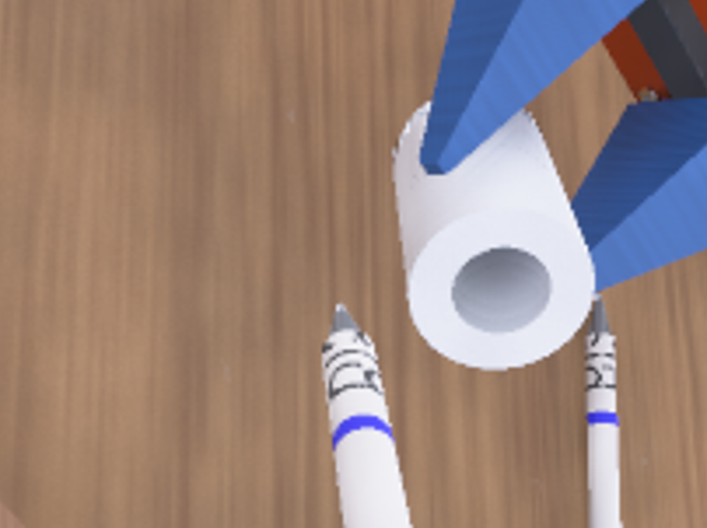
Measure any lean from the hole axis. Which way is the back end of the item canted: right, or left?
It's canted right.
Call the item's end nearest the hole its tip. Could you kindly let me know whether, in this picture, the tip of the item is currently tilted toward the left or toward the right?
The tip is tilted toward the left.
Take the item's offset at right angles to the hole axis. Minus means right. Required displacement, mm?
-24 mm
